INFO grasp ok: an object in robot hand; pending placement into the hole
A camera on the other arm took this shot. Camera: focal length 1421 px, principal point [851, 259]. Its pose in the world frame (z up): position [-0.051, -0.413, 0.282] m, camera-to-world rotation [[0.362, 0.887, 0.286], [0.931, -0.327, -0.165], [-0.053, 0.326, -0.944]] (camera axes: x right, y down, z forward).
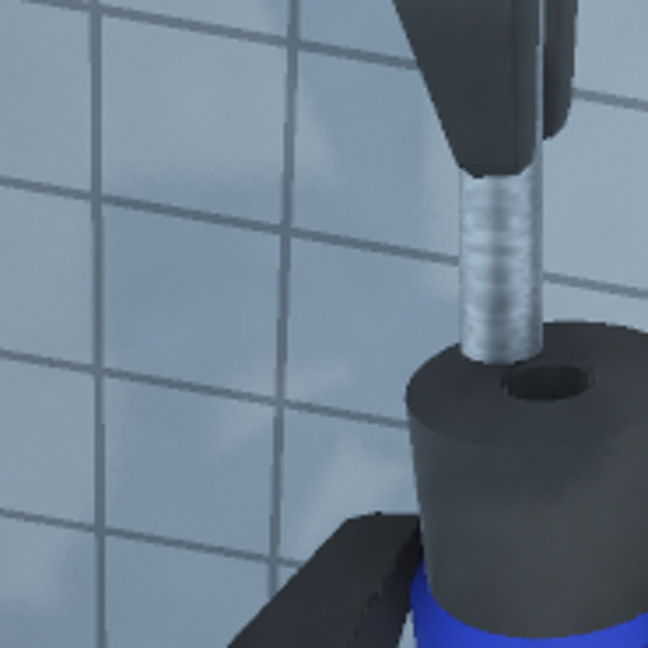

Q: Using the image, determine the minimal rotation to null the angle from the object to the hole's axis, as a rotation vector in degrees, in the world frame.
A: [2, 4, 3]
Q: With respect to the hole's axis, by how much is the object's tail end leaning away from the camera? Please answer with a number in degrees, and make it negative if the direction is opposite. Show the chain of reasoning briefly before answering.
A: If it were straight, the object would be seen about 65° from end-on
It's seen about 68° from end-on
Its tail end leans 68 - 65 = 3° farther from the camera, so its tip points closer to the camera
Final answer: 3
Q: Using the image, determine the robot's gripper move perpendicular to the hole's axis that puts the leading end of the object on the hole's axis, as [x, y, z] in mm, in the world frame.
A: [1.3, 3.2, 0.0]
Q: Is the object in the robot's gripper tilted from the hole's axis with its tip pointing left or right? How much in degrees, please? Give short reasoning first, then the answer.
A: Tip at [501, 347]
10 mm back along its center line: [501, 221]
If it were straight, that would be at [490, 224]
The difference has a component of 11.0 px right
At about 14.06 px/mm, that's 11.0 / 14.06 = 0.8 mm
Its tail end leans asin(0.8 / 10) = 5° that way, so its tip points left
Final answer: 5 degrees left
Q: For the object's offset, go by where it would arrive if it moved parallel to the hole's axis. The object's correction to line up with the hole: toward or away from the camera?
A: Toward
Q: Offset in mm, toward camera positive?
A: -1.0 mm
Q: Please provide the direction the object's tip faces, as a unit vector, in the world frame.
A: [0.90, -0.43, 0.01]
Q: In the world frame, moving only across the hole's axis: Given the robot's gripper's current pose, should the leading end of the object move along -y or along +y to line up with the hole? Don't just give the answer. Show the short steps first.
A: Move right ≈ 3.3 mm, along [0.34, 0.89, -0.29]
Move farther from the camera ≈ -1.0 mm, along [-0.16, -0.25, -0.95]
y: 3.3 × 0.89 + -1.0 × -0.25 = 3.2 mm
Final answer: +y
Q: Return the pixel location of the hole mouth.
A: [549, 379]
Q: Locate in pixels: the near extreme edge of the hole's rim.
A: [551, 398]
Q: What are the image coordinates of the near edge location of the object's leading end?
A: [502, 362]
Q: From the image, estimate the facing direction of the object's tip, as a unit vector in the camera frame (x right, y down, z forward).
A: [-0.07, 0.95, 0.32]
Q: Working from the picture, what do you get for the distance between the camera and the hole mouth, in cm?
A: 11.1 cm
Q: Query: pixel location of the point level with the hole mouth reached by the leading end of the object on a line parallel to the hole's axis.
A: [504, 377]
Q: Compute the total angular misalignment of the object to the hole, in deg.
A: 5
